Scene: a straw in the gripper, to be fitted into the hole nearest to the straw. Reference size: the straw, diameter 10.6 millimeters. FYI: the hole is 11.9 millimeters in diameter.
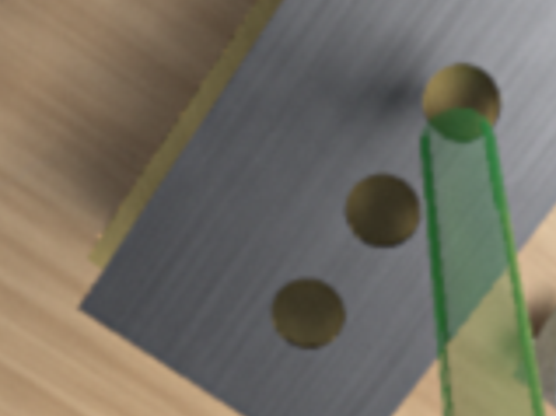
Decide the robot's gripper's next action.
Tilt the straw's back end 11 degrees up in the image, pivoting on its tip. Shift the straw 1 mm right and 1 mm up in the image. Then slide it straight in.
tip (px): x=457, y=144
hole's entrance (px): x=462, y=103
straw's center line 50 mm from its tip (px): x=482, y=326
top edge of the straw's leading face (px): x=457, y=107
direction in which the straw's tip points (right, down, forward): [-0.08, -0.61, 0.79]
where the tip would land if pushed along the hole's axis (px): x=452, y=107
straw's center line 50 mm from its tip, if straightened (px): x=472, y=243
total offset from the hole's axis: 2 mm
